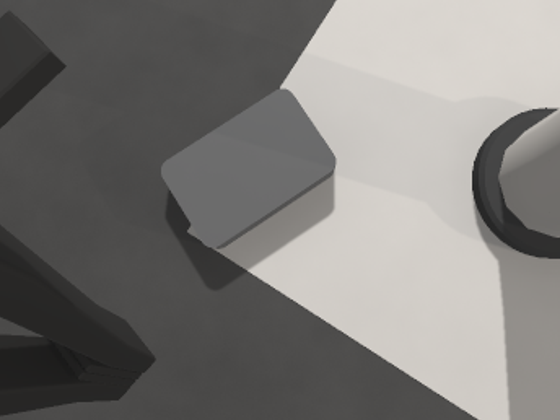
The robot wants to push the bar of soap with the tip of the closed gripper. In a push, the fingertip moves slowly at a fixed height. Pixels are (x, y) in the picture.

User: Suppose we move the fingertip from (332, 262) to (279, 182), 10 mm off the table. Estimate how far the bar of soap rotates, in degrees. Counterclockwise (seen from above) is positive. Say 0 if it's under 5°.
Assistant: 16
